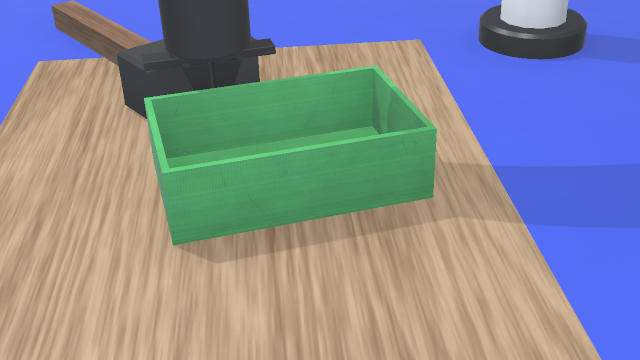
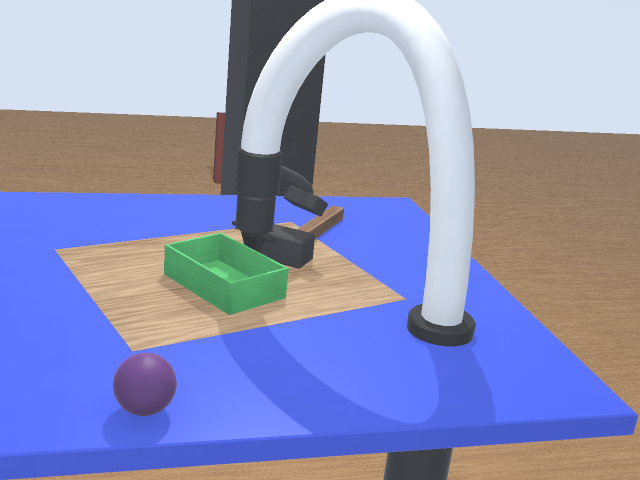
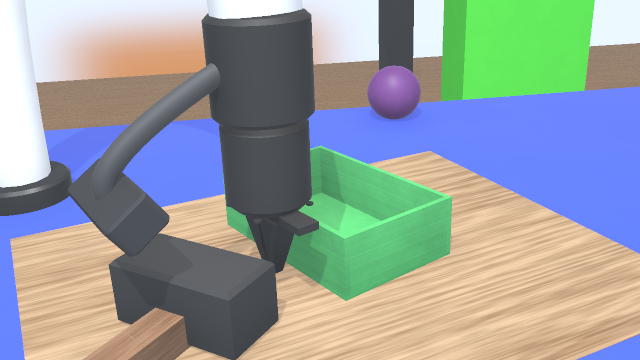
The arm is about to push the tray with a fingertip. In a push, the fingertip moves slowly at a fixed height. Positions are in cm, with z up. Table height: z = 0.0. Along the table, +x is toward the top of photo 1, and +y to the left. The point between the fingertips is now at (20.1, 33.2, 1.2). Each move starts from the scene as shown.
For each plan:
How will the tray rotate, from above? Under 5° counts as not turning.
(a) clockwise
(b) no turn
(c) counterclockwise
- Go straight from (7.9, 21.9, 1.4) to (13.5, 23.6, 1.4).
c
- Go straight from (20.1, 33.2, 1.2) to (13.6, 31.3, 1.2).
c
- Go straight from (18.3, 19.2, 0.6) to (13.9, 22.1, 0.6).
a
